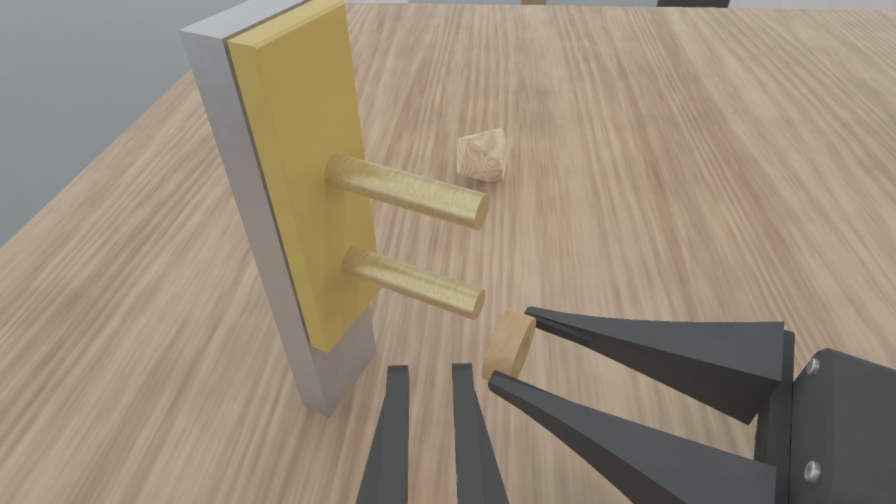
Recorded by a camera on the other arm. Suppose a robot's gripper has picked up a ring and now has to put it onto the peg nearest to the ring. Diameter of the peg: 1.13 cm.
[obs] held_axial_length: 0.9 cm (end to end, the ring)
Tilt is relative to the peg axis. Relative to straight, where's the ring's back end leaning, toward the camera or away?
It's leaning away from the camera.
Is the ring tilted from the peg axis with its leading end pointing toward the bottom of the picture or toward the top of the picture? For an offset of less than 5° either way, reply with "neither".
neither
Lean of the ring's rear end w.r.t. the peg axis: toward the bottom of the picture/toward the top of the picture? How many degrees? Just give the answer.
1.3° down
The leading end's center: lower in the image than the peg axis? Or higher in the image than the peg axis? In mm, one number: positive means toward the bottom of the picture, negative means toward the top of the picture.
10.3
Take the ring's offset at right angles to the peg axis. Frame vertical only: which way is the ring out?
Toward the bottom
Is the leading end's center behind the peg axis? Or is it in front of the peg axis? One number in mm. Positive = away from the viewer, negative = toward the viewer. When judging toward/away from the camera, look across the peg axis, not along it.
-1.1
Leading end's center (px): (496, 343)
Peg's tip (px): (479, 305)
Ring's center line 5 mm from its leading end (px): (510, 349)
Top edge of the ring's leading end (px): (509, 308)
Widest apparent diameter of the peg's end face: 33 px
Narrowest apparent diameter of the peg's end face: 9 px
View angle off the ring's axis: 79.3°
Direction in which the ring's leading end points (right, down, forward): [-0.89, -0.31, 0.32]
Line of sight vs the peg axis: 74.8°
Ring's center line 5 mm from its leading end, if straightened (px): (510, 348)
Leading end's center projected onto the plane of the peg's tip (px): (468, 333)
